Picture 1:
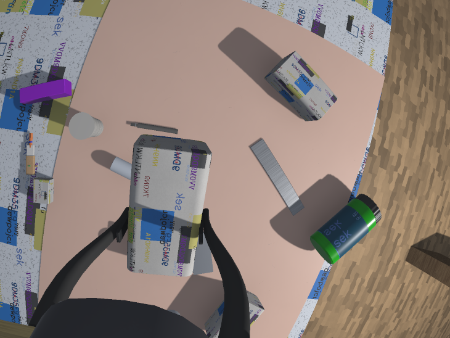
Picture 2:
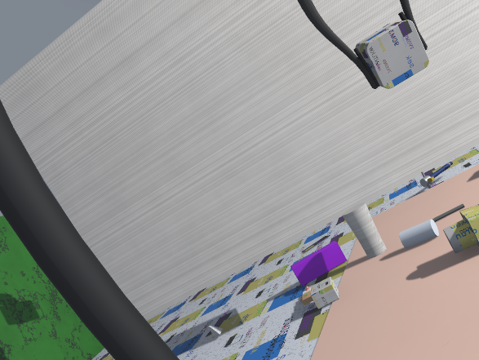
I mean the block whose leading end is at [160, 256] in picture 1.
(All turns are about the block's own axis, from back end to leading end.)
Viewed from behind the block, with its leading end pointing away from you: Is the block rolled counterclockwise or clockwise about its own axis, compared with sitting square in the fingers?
Counterclockwise

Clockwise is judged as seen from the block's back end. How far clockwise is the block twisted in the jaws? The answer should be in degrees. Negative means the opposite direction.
-6

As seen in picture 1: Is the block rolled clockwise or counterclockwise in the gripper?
Counterclockwise
